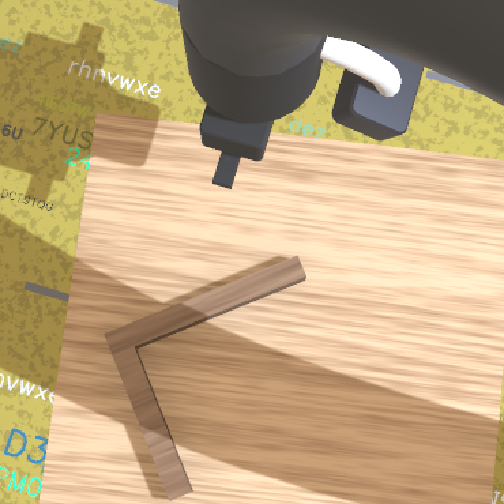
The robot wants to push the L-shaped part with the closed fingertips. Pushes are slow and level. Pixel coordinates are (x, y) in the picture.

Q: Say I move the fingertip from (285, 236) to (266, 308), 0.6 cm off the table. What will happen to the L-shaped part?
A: It slides, and turns clockwise by about 20° (seen from above).
